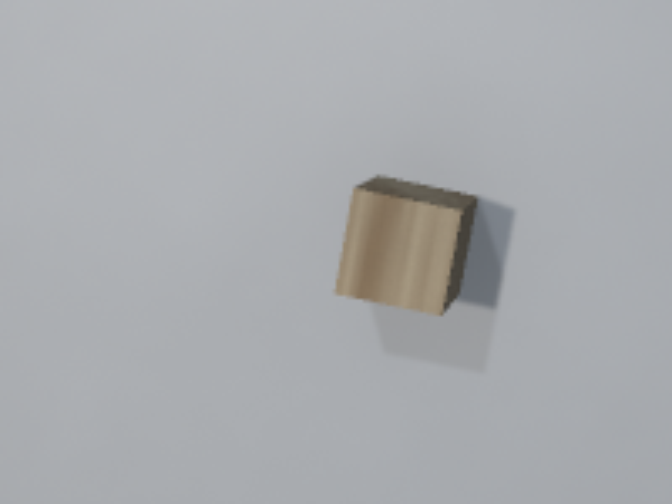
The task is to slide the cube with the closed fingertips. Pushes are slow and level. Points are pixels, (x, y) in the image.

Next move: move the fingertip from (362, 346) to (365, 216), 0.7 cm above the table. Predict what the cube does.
It slides, and turns clockwise by about 55° (seen from above).
